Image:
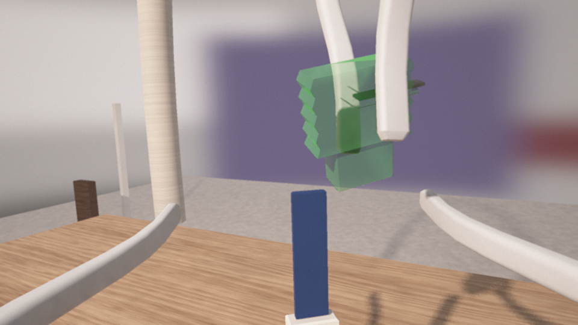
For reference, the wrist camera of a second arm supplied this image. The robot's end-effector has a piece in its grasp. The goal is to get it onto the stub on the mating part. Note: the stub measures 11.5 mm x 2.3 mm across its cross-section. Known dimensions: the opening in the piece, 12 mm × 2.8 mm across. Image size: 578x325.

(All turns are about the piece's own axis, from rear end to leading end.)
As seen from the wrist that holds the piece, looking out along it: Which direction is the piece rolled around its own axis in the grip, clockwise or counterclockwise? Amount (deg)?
clockwise, 5 deg
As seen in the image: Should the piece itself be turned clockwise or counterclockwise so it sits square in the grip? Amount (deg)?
counterclockwise, 5 deg
